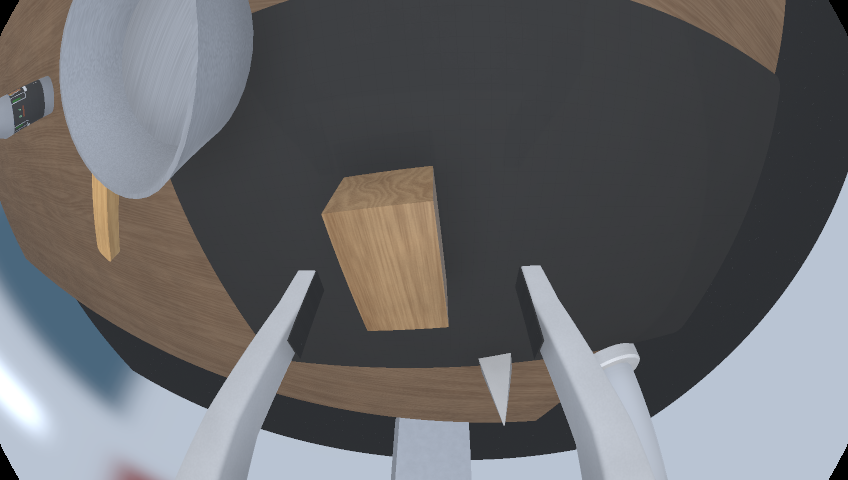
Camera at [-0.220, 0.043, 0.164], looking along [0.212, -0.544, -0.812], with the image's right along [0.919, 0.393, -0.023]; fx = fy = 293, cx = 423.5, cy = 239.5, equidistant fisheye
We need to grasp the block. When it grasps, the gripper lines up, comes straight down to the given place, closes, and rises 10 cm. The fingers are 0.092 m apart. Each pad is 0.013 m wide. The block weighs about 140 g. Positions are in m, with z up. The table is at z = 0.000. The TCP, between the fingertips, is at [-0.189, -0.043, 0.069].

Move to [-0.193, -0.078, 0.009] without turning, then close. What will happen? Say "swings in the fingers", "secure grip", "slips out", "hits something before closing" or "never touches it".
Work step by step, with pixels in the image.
Open fingertips: [332, 253] and [464, 250]
Their height above the table: 0.009 m
Way in: clear.
The fingers overlap it by 0.036 m from their tips.
Width at the pads: 0.056 m
Once gripped, the pads press on it head-on.
Weight: about 140 g
Center of mass: [396, 255], 0.008 m horizontally from the middle of where it's gripped
The pads can hold that.
Answer: secure grip

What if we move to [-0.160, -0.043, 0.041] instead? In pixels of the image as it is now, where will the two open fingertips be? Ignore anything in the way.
[384, 263] and [546, 258]
